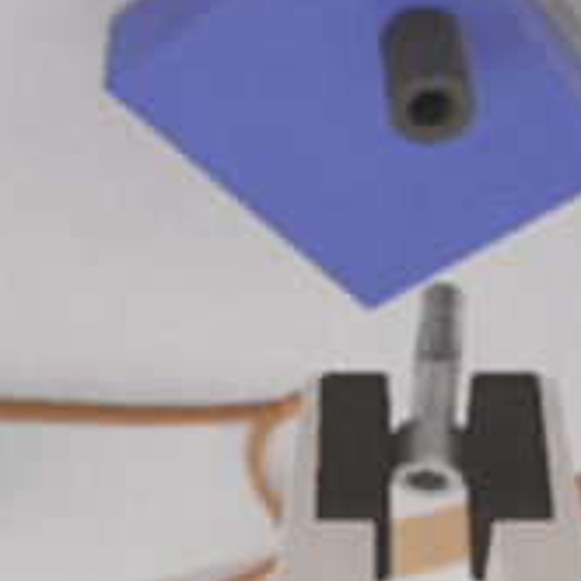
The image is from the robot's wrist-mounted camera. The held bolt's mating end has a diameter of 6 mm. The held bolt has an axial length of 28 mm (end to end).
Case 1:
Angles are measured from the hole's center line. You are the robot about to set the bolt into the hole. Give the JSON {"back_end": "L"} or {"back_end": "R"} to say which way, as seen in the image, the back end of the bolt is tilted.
{"back_end": "L"}
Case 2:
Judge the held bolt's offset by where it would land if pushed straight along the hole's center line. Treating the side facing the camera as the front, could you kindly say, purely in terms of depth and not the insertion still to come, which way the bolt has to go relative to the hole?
Toward the front
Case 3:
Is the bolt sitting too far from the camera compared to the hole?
Yes
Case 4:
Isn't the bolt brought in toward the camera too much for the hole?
No
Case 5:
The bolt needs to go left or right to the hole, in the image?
Right
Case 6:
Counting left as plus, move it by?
-2 mm
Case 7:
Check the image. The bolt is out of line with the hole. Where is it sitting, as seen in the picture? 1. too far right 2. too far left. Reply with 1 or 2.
2
